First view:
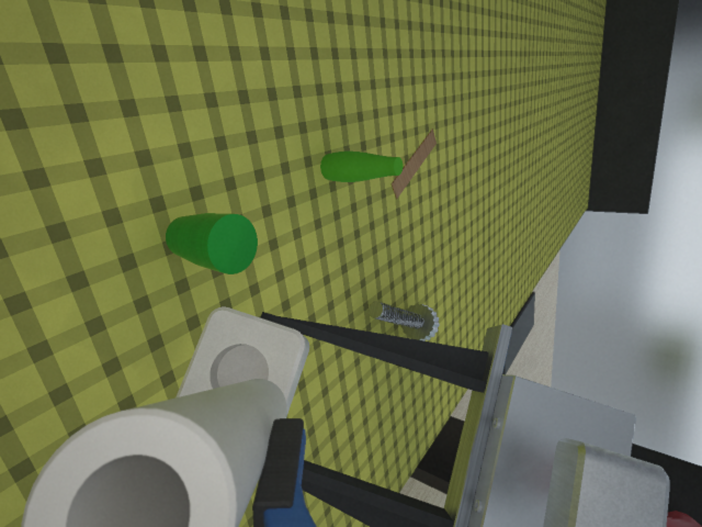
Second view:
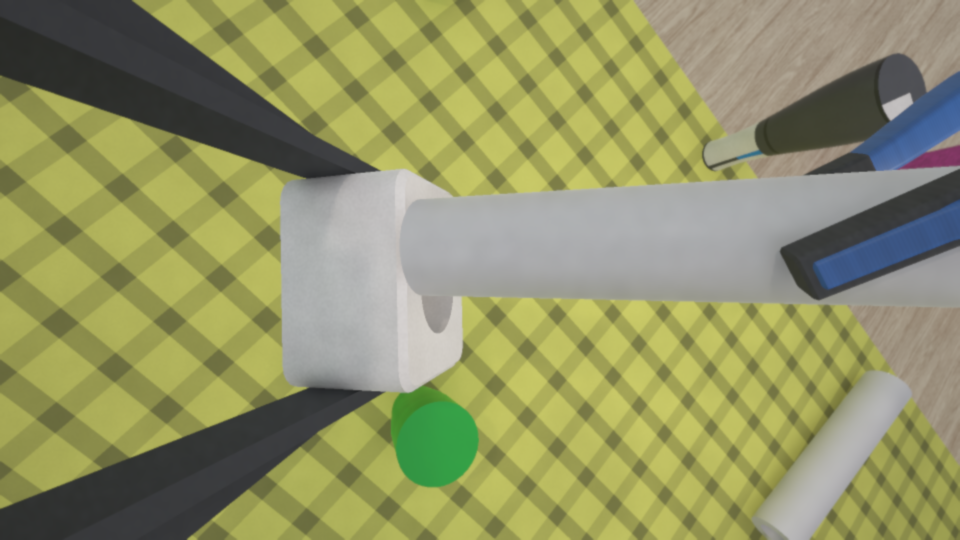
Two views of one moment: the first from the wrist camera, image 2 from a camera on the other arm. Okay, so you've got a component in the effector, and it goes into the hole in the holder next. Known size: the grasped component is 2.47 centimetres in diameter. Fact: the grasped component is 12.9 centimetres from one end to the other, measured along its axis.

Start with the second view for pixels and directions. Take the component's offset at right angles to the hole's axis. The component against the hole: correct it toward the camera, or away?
away
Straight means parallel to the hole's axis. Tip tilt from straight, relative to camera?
4° away from the camera.
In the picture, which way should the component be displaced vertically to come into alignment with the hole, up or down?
Down
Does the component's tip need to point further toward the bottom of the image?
Yes
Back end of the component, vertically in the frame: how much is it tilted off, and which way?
2°, down
